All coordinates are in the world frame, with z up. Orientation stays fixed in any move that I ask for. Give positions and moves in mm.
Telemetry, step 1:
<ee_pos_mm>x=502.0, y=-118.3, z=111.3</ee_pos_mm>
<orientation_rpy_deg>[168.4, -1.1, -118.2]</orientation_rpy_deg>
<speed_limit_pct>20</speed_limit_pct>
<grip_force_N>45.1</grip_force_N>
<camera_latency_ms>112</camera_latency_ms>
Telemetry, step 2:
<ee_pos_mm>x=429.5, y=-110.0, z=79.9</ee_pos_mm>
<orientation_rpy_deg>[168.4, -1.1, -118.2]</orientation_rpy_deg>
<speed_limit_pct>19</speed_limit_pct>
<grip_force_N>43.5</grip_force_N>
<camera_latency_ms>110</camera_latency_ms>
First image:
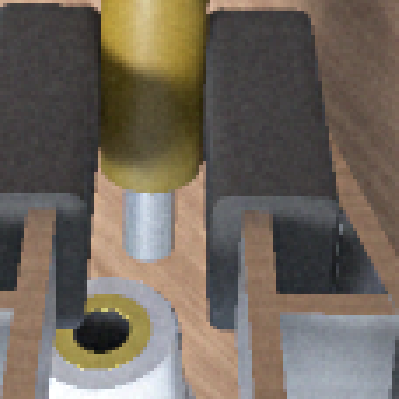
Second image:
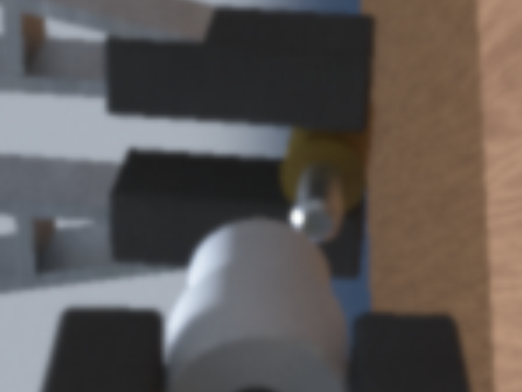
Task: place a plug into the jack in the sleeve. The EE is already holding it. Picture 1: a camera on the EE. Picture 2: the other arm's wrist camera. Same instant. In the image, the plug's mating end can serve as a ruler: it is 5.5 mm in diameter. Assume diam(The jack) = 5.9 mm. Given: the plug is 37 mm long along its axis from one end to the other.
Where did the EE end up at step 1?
x=502.0, y=-118.3, z=111.3
